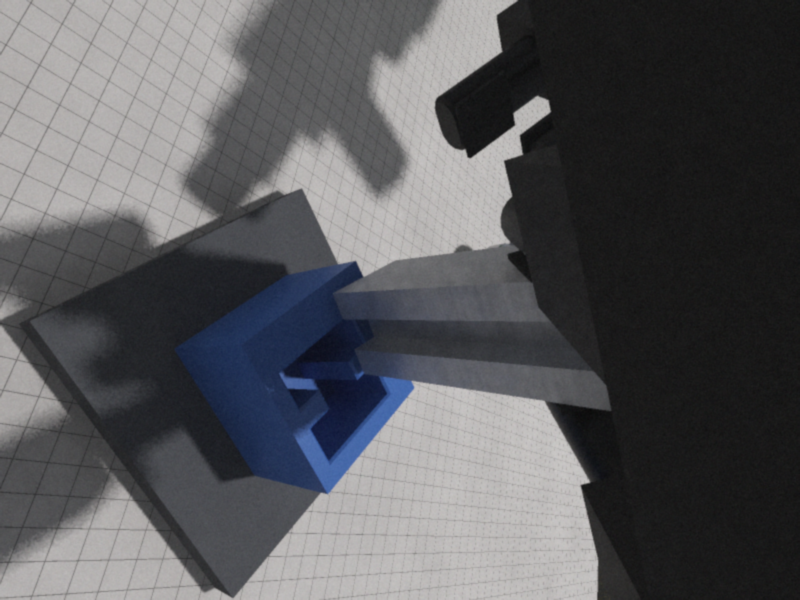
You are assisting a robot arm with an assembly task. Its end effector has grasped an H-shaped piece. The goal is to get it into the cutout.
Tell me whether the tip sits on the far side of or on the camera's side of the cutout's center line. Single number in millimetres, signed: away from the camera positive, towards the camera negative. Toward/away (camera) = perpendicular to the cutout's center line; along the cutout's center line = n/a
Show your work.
Tip at (380, 315), cutout at (340, 384)
Gap along the axis ≈ 3.9 mm
Pushed straight in, it lands at (372, 315)
Its miss has a component of 33.2 px away from the camera
Scale that way ≈ 2.15 px/mm
Offset = 33.2 / 2.15 = 15.4 mm
Answer: 15.4
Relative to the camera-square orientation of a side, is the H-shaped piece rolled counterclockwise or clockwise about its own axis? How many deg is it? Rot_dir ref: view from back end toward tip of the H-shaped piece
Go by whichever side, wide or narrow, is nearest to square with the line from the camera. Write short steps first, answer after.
Across its tip, its midline runs from (365, 275) to (393, 352)
Square to the camera, that would run from (380, 272) to (380, 357)
So it's rolled about 26° counterclockwise
Answer: 26 degrees counterclockwise
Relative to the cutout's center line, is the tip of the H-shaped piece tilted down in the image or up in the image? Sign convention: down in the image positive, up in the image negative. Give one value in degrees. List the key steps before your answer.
Tip at (380, 315)
50 mm back along its center line: (499, 315)
If it were straight, that would be at (512, 302)
The difference has a component of 14.0 px down in the image
At about 3.67 px/mm, that's 14.0 / 3.67 = 3.8 mm
Its back end leans asin(3.8 / 50) = 4° that way, so its tip points up in the image
Answer: -4
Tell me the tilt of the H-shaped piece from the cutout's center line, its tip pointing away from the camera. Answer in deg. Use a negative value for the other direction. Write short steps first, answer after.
If it were straight, the H-shaped piece would be seen about 47° from end-on
It's seen about 40° from end-on
Its back end leans 47 - 40 = 7° towards the camera, so its tip points away from the camera
Answer: 7
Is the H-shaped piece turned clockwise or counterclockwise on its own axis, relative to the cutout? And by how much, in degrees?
6 degrees clockwise
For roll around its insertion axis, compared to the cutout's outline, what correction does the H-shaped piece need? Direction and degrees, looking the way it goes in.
Counterclockwise 6°
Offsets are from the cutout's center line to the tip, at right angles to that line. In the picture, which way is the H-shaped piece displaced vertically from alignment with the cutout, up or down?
Up
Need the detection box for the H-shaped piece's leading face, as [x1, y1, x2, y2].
[333, 263, 419, 369]
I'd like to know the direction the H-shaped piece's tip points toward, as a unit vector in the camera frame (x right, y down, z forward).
[-0.67, 0.03, 0.74]
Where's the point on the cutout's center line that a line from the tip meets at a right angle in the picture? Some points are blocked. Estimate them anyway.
(349, 385)
